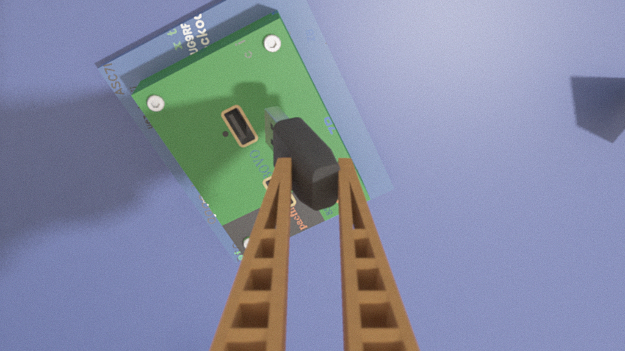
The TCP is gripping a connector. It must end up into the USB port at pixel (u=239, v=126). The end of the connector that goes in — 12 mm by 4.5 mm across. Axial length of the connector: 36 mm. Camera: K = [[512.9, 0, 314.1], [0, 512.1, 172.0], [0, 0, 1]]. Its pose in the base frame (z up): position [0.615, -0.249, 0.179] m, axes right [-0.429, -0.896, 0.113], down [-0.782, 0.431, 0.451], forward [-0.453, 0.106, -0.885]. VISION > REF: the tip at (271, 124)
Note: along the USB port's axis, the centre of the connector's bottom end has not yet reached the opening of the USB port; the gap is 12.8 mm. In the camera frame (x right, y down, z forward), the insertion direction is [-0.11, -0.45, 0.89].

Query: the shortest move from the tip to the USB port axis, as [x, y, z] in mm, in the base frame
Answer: [-0.5, 11.5, 0.0]

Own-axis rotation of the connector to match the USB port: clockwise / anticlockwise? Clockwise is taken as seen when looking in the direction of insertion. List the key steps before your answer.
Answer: Across its tip, its midline runs from (264, 125) to (278, 122)
Matched to the USB port, that would run from (265, 128) to (277, 120)
So it's rolled about 25° clockwise
Answer: Anticlockwise

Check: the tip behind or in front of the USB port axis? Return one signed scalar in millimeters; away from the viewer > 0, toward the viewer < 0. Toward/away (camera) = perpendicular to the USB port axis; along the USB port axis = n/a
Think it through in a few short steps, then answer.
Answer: Tip at (271, 124), USB port at (239, 126)
Gap along the axis ≈ 12.8 mm
Pushed straight in, it lands at (269, 109)
Its miss has a component of 16.3 px toward the viewer
Scale that way ≈ 2.85 px/mm
Offset = 16.3 / 2.85 = 5.7 mm
Answer: -5.7

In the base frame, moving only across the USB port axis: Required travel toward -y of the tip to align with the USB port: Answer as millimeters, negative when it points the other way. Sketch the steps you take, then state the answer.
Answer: Move to the right ≈ -10.0 mm, along [-0.46, -0.89, 0.00]
Move away from the viewer ≈ 5.7 mm, along [-0.89, 0.46, 0.00]
y: -10.0 × -0.89 + 5.7 × 0.46 = 11.5 mm
Answer: -11.5

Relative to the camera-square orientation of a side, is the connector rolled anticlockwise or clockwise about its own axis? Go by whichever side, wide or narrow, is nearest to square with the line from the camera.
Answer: Clockwise

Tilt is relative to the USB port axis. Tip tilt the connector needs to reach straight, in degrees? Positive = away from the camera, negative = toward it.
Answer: +8°

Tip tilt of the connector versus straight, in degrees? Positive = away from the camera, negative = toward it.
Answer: -8°

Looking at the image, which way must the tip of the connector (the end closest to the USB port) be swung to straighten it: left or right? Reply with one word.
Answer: right

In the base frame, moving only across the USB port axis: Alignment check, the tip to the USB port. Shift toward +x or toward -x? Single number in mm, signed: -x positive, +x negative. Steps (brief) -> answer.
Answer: Move to the right ≈ -10.0 mm, along [-0.46, -0.89, 0.00]
Move away from the viewer ≈ 5.7 mm, along [-0.89, 0.46, 0.00]
x: -10.0 × -0.46 + 5.7 × -0.89 = -0.5 mm
Answer: 0.5

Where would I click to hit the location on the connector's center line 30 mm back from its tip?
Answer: (315, 175)

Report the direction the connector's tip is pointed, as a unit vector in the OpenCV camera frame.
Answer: [-0.45, -0.53, 0.72]

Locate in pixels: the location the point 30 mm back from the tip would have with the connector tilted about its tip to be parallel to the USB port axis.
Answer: (275, 167)
